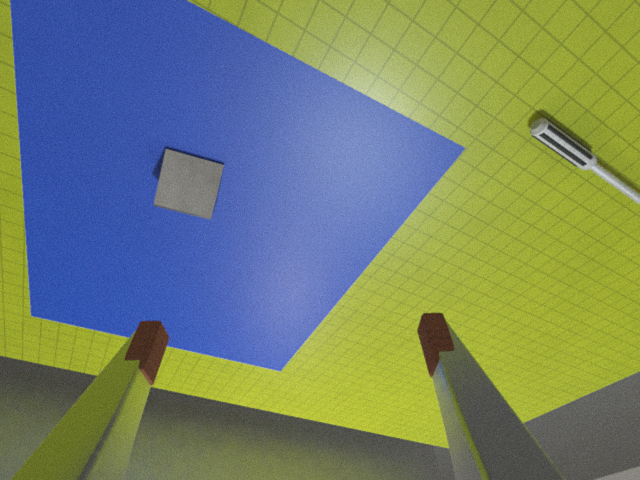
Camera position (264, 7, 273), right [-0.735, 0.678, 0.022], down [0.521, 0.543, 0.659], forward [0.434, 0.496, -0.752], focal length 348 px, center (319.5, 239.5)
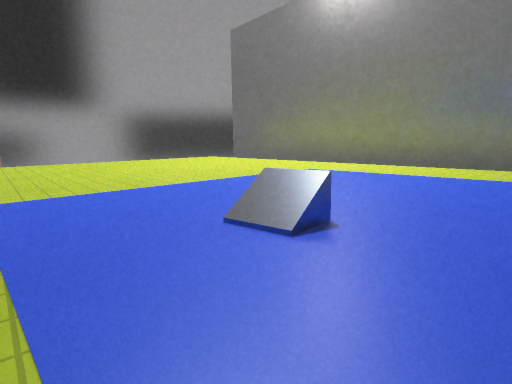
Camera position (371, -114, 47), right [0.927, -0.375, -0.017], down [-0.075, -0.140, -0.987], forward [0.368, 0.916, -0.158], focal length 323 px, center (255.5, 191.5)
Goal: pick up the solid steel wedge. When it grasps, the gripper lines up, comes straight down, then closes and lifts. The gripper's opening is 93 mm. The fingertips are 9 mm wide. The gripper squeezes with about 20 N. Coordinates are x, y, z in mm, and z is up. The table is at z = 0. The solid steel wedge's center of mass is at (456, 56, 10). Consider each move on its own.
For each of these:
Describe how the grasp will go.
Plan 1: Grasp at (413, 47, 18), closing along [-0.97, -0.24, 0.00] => A finger hits the solid steel wedge on the way in.
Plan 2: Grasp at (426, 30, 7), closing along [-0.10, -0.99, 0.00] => It slips out as the fingers close.
